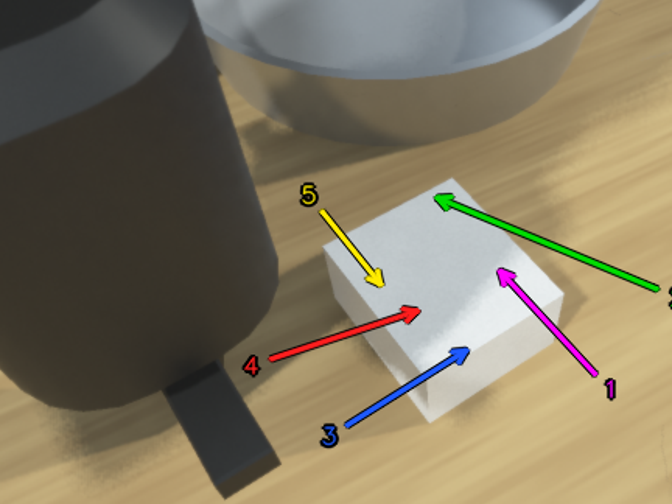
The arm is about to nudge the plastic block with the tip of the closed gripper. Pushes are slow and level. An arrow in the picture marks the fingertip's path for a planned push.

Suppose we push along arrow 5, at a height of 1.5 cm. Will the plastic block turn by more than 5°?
Yes
